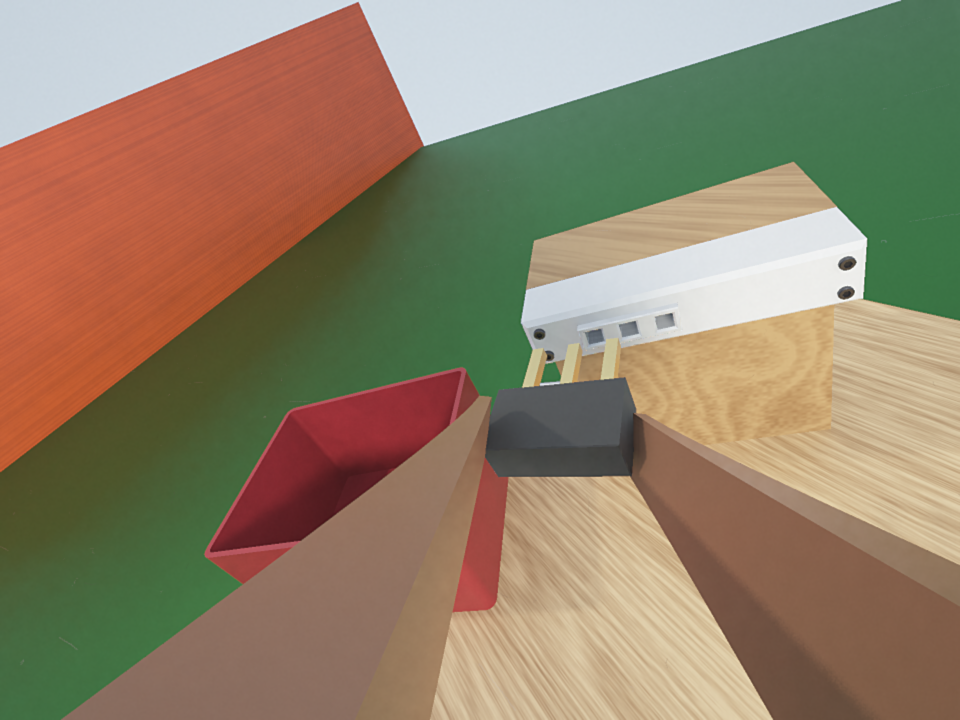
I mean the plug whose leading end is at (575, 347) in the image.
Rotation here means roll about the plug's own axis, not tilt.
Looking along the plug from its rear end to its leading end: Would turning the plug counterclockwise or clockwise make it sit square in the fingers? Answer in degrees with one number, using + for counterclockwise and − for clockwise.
-27
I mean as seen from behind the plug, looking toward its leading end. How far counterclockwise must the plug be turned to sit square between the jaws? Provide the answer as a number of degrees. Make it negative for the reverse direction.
-27
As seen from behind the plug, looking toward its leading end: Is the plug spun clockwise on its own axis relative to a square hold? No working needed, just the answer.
no
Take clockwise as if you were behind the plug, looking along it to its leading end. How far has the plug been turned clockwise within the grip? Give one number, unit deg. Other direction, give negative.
-27
